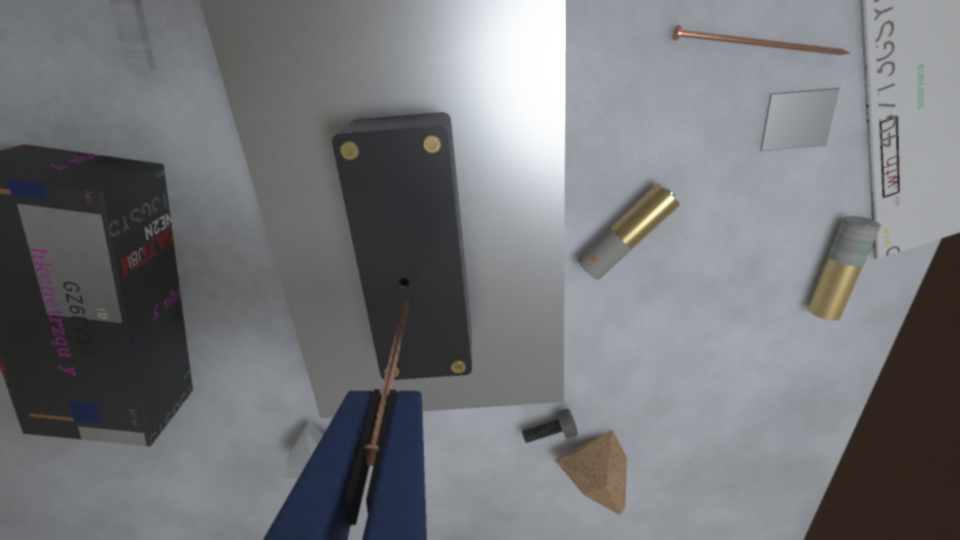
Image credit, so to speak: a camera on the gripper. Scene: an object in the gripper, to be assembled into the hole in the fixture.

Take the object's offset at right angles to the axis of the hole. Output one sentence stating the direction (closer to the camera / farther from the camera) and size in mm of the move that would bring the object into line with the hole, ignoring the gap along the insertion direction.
Move it 1.3 mm closer to the camera.
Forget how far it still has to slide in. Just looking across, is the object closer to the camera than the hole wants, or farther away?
farther away
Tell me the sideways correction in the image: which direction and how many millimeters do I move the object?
Left, 2.5 mm
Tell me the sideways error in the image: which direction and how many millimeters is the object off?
Right, 2.5 mm
